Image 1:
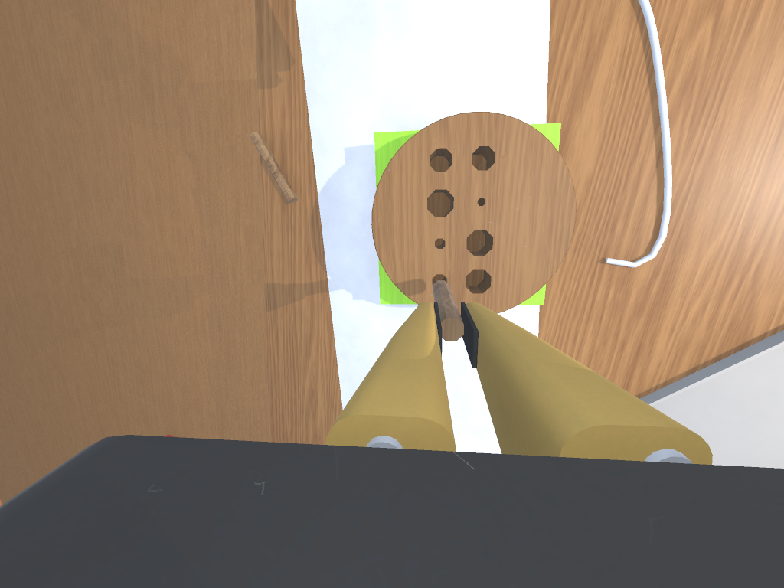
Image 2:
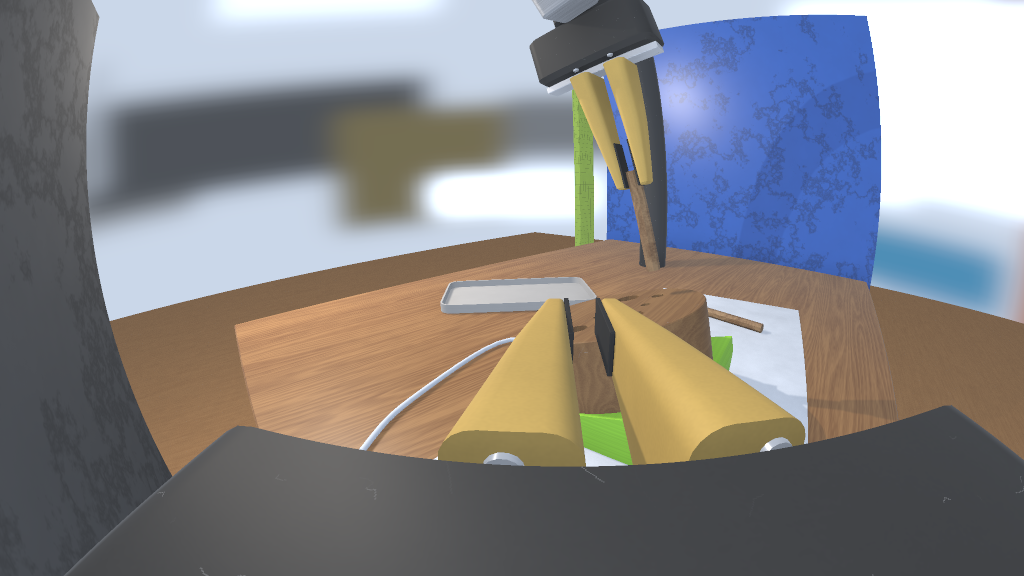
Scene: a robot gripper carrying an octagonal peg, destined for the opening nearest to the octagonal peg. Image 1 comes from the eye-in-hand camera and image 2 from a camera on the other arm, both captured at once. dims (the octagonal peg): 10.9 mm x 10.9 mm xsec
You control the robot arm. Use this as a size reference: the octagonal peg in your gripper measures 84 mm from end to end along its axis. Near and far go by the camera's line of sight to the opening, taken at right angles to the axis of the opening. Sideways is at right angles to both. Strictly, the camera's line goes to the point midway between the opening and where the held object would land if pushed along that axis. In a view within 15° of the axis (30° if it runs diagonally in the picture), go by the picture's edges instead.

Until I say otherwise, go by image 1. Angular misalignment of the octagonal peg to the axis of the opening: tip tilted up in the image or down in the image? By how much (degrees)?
0°
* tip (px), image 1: [441, 287]
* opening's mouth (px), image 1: [439, 281]
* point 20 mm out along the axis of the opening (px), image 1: [440, 287]
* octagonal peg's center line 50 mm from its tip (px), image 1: [445, 307]
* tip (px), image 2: [653, 270]
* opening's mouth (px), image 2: [658, 295]
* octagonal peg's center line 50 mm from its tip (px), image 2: [641, 211]
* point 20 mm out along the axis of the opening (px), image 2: [654, 272]
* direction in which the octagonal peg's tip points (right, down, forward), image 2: [0.22, 0.97, 0.10]
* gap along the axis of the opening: 21.8 mm
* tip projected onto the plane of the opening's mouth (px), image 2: [658, 295]
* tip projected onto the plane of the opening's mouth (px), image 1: [439, 281]
